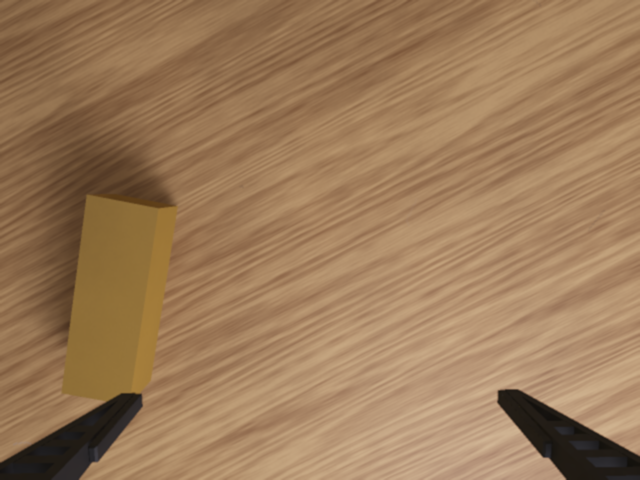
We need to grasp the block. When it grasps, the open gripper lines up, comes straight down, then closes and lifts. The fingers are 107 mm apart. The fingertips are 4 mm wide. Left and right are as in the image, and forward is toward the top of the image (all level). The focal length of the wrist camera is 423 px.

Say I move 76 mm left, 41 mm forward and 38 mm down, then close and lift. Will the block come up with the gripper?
Yes

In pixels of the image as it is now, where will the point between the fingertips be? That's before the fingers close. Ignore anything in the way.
(119, 247)
